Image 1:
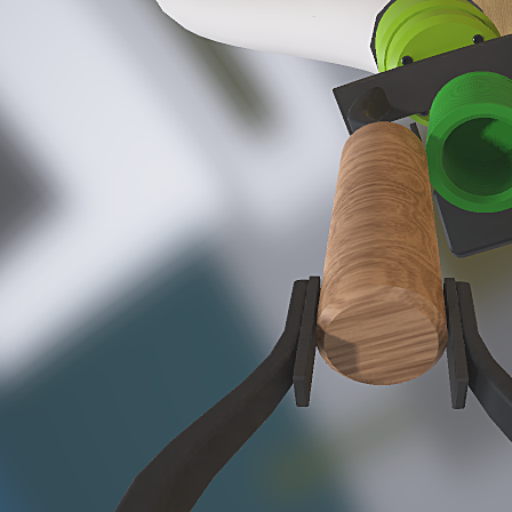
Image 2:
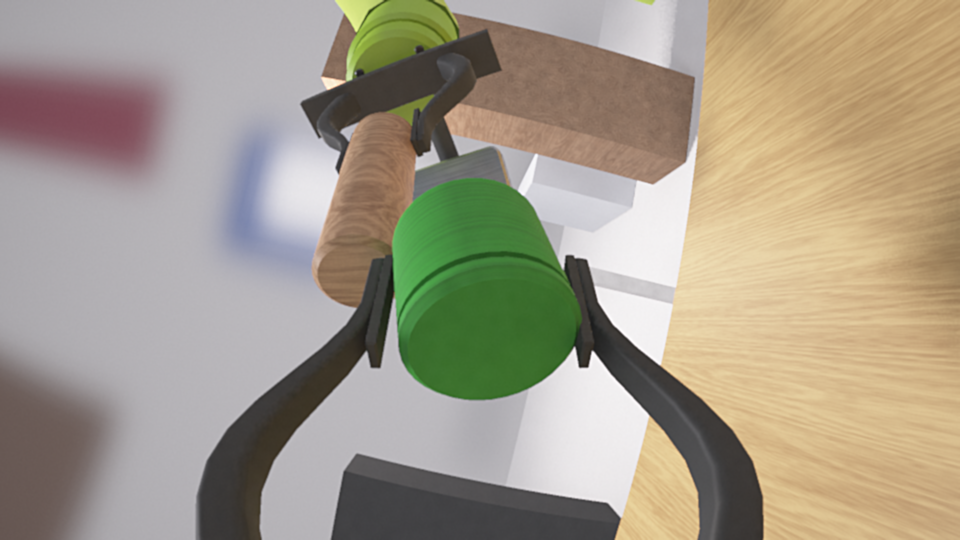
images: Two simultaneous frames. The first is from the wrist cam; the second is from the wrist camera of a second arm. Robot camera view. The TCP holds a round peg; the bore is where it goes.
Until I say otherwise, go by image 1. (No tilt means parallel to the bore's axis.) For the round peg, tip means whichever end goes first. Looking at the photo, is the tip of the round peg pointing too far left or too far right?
It's pointing too far left.
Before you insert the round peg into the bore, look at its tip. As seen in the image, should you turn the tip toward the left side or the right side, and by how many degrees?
The right side, 6 degrees
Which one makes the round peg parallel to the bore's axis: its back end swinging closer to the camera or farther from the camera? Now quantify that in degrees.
0°
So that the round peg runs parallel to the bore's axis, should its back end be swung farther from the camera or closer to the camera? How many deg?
0°
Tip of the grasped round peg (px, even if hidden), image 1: (383, 158)
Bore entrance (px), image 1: (485, 160)
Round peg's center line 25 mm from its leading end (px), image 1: (383, 195)
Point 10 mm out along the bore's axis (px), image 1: (486, 174)
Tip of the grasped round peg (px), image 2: (357, 278)
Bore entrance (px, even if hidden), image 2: (468, 245)
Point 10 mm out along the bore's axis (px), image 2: (463, 224)
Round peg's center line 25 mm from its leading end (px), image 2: (367, 226)
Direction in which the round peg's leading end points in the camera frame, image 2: [0.06, 0.63, -0.77]
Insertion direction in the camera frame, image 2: [0.16, 0.60, -0.78]
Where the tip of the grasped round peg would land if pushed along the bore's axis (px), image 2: (357, 288)
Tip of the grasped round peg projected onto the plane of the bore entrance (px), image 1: (385, 152)
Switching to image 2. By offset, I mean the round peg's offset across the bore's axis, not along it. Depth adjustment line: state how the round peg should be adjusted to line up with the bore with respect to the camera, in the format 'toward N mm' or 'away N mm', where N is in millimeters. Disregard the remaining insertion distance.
toward 11 mm
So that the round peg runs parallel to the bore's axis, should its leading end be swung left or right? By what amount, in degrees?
6° right
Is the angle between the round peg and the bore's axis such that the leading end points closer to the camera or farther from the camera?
Farther
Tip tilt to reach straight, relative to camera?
2° toward the camera.
